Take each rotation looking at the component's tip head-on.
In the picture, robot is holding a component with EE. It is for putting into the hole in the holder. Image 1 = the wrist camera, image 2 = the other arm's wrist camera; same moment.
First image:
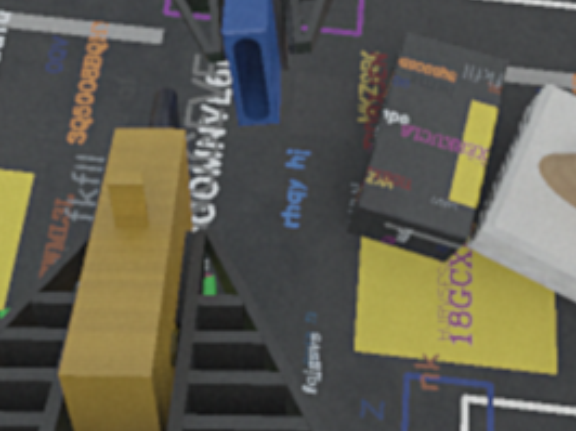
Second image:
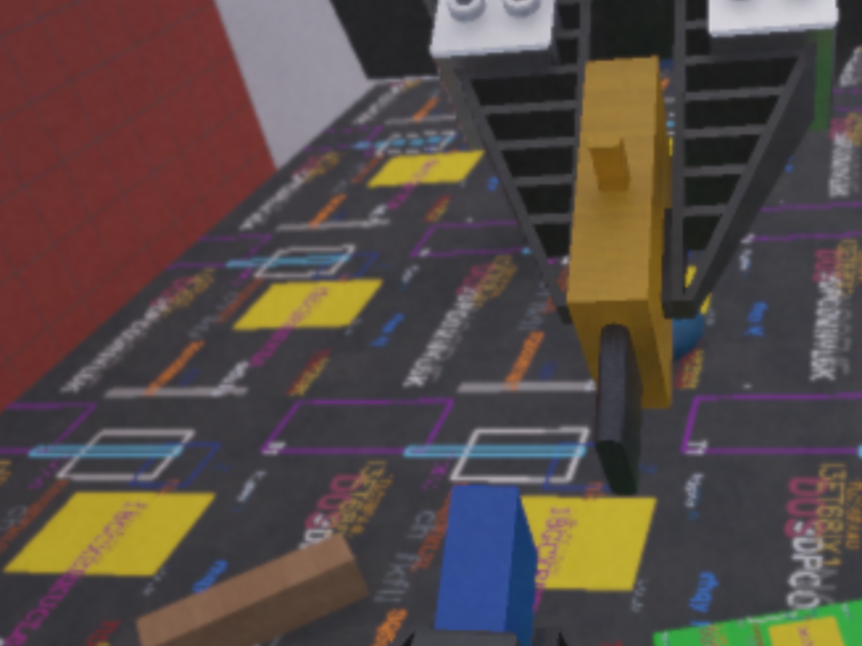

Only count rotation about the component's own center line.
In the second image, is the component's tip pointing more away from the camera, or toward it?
Toward

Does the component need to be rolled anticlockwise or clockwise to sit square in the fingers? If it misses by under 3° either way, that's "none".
none

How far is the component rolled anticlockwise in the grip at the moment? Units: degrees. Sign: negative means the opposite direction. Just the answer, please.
0
